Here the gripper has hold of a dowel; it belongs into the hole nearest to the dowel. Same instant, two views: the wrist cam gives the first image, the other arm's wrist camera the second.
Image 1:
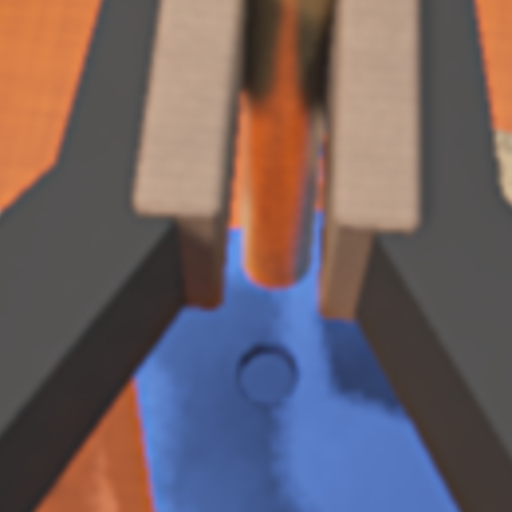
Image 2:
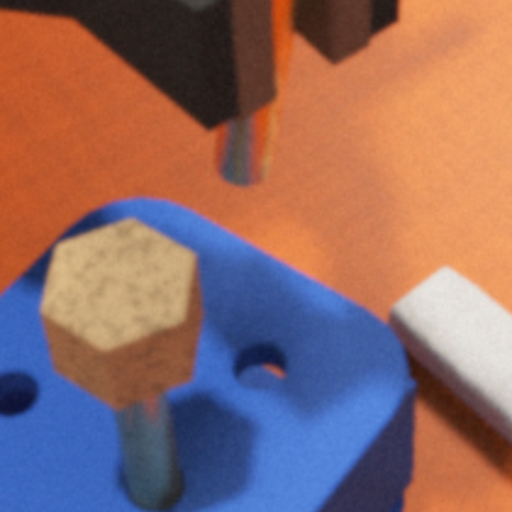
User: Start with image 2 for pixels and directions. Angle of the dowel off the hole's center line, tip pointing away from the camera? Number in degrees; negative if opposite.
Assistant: 10
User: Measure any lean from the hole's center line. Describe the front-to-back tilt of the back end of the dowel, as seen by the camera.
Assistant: Leaning toward the camera
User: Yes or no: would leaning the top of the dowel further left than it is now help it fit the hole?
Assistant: yes
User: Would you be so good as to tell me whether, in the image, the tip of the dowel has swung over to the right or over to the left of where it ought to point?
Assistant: It has swung 7° over to the left.
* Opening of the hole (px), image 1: [268, 372]
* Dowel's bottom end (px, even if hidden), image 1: [276, 260]
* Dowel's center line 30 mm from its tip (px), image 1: [287, 65]
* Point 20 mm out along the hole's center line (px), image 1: [271, 327]
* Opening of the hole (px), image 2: [259, 365]
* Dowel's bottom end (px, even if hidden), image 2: [242, 165]
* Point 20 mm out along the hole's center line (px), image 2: [252, 277]
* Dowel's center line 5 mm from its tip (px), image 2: [245, 142]
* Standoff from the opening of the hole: 42.3 mm
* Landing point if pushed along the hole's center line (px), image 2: [259, 365]
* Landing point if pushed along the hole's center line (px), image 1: [268, 372]
